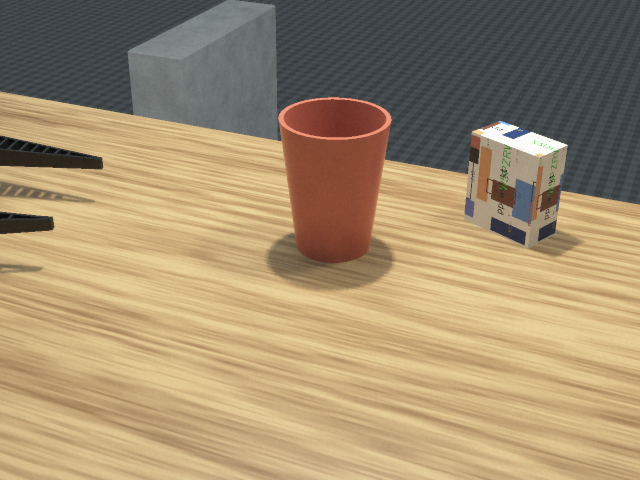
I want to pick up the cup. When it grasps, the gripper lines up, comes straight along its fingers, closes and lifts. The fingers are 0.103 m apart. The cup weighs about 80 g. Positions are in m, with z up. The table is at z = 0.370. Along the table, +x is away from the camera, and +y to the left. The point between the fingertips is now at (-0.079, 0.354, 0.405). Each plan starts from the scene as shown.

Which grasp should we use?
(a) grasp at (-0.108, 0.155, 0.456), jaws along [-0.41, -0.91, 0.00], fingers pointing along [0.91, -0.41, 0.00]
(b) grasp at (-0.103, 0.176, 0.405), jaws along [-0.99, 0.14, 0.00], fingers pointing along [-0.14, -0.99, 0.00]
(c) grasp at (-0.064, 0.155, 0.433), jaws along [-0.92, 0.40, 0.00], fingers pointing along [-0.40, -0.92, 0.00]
(a)

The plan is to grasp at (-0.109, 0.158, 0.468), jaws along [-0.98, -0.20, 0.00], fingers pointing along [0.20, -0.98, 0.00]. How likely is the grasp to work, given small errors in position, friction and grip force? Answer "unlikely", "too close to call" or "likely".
likely

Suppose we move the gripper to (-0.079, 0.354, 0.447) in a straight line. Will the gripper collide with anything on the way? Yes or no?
No

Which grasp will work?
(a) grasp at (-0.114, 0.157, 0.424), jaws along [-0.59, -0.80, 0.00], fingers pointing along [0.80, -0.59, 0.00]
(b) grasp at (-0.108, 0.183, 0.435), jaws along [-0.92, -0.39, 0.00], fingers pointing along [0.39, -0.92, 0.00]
(a)

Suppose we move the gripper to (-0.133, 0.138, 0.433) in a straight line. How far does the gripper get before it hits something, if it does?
About 0.179 m

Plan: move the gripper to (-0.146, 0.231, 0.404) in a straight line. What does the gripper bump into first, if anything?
Nothing
